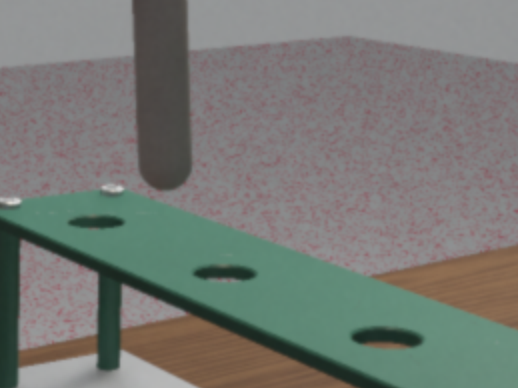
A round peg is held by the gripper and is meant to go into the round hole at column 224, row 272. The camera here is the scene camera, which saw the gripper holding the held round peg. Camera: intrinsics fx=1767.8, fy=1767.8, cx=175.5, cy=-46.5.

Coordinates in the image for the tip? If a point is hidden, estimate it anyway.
[166, 189]
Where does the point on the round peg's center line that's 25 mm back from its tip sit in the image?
[160, 35]
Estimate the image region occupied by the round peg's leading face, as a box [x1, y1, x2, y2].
[153, 186, 178, 193]
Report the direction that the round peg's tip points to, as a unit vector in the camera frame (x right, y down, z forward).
[0.03, 0.99, 0.13]
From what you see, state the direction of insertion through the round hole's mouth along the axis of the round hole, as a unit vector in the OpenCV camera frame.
[-0.02, 1.00, 0.08]
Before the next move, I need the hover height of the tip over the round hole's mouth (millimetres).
19 mm
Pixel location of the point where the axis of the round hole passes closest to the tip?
[227, 162]
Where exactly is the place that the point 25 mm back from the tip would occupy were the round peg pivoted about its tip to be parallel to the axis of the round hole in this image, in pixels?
[169, 34]
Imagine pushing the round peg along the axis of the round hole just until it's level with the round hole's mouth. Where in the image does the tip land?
[163, 308]
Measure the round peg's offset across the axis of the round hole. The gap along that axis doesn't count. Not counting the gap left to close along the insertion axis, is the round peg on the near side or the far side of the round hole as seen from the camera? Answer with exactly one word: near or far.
near
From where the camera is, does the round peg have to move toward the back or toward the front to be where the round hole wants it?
back
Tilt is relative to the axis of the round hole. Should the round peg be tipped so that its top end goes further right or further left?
right
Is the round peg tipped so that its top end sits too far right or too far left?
left
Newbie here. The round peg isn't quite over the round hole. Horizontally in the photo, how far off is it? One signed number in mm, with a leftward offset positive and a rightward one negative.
+10 mm
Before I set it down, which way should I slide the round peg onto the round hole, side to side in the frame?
Right
